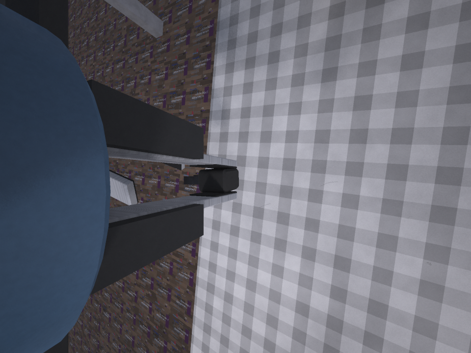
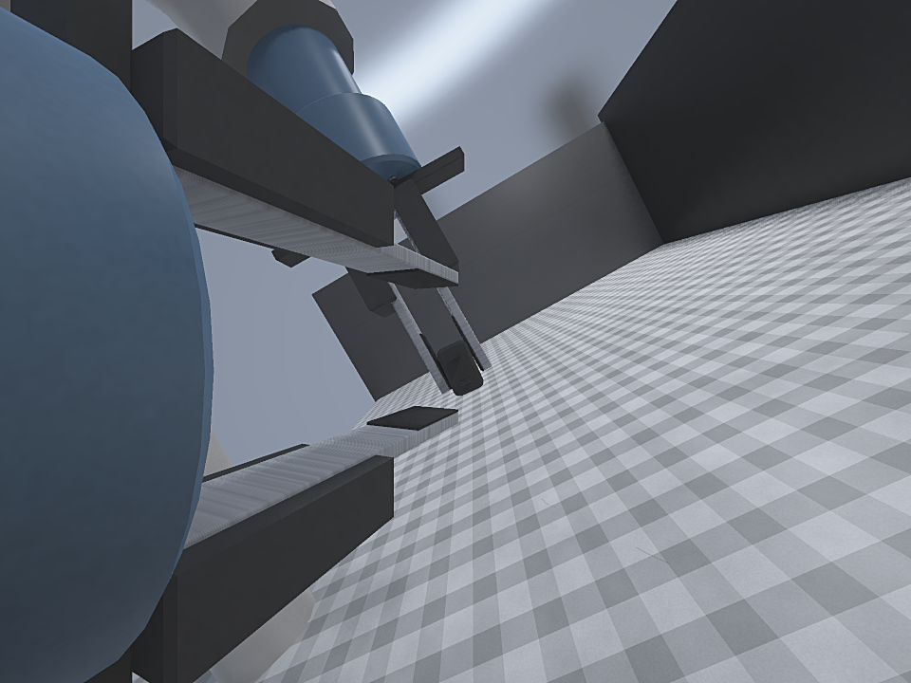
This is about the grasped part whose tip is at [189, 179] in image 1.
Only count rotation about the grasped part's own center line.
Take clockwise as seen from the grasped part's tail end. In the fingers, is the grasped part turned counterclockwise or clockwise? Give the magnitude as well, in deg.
5° counterclockwise
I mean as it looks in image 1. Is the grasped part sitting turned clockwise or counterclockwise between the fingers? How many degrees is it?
5° counterclockwise
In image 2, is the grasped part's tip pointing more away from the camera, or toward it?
Toward
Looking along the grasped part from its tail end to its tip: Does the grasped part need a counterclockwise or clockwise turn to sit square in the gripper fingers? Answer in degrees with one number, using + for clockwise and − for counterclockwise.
5
